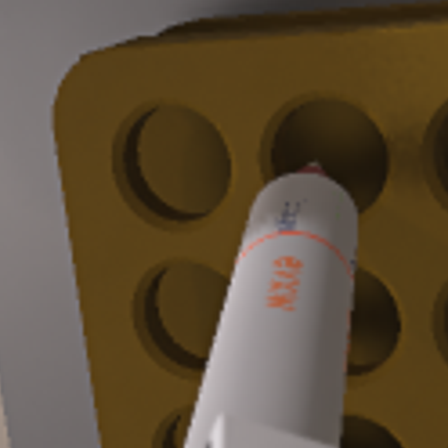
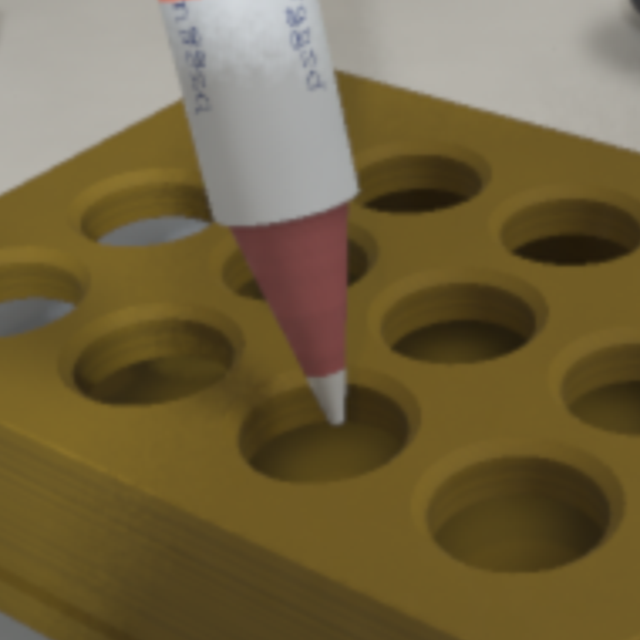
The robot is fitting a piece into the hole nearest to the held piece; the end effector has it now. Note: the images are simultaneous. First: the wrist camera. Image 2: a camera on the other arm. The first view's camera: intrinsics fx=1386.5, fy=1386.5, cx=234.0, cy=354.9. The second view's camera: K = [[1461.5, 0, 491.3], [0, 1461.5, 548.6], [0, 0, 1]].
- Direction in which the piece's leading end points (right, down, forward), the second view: [0.17, 0.88, 0.44]
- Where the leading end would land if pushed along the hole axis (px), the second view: (337, 424)
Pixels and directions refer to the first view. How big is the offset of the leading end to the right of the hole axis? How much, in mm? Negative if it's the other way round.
-2
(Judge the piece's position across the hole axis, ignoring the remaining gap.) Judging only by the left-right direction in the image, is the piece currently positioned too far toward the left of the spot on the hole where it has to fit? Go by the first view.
Yes
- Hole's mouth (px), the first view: (326, 162)
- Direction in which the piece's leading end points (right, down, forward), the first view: [0.11, -0.45, 0.89]
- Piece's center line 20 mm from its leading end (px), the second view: (299, 262)
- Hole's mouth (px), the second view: (321, 421)
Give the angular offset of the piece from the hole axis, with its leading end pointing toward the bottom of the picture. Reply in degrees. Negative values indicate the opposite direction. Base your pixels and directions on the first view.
-5
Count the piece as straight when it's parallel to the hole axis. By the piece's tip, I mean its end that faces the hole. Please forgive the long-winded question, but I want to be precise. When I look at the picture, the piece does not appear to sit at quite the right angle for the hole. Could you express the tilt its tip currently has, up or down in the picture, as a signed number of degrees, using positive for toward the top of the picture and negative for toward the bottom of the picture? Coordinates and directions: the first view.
+5°
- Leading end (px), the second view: (336, 421)
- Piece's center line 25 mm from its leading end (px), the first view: (304, 219)
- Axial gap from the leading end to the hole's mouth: 0 mm
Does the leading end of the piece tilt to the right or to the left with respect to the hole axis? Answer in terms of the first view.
Left
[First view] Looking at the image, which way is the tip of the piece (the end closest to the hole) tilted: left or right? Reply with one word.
left
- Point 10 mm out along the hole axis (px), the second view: (313, 352)
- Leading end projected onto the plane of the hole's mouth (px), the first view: (315, 165)
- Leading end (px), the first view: (314, 166)
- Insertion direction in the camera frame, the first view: [0.38, -0.34, 0.86]
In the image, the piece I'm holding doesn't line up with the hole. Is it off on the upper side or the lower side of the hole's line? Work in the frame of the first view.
lower
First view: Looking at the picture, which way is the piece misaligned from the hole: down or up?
Down
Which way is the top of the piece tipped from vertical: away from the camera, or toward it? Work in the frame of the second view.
away
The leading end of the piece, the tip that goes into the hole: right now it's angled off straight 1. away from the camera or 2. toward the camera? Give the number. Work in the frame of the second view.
2
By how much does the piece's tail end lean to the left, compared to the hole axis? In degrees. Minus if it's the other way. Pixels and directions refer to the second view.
6
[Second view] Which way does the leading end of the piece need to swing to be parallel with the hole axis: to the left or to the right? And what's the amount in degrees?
6° left
